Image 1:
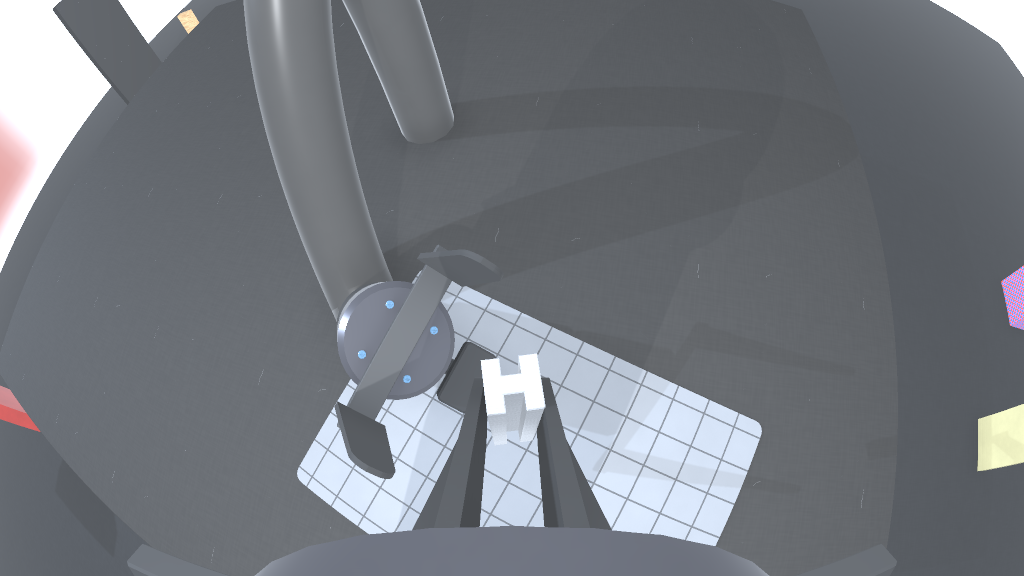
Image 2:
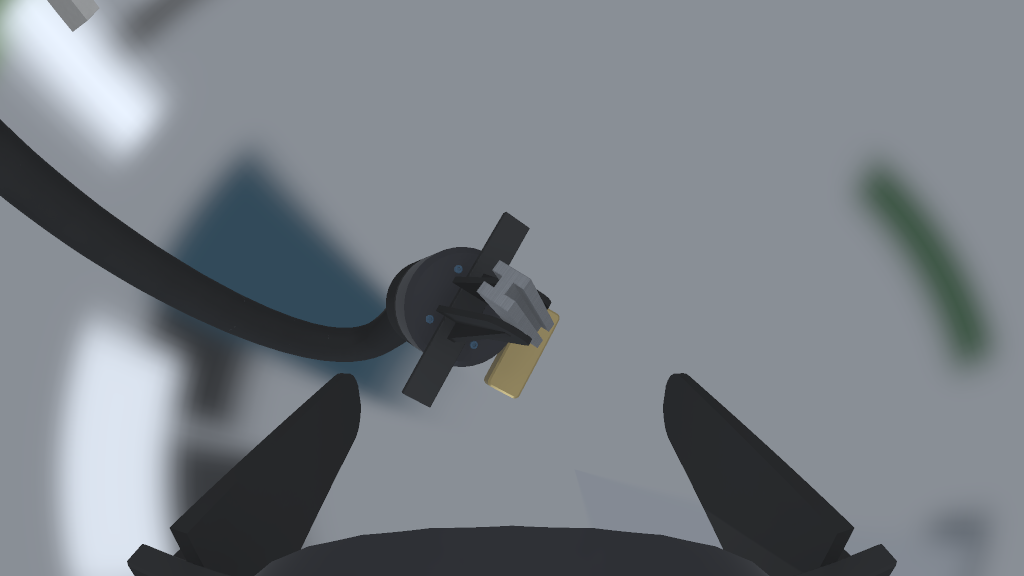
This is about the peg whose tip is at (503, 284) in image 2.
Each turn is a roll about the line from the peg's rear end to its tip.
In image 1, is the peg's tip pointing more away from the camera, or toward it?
Away
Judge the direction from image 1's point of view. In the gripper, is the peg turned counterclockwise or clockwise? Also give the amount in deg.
Counterclockwise, 7.6 deg
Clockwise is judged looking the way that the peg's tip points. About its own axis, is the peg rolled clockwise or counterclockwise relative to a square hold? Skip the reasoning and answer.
Counterclockwise
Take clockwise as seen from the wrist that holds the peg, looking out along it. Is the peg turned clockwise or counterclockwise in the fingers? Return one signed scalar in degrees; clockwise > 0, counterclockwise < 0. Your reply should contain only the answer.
-7.6
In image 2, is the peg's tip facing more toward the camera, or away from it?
Toward
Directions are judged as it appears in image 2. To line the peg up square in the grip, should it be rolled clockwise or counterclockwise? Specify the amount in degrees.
Counterclockwise, 7.6 deg
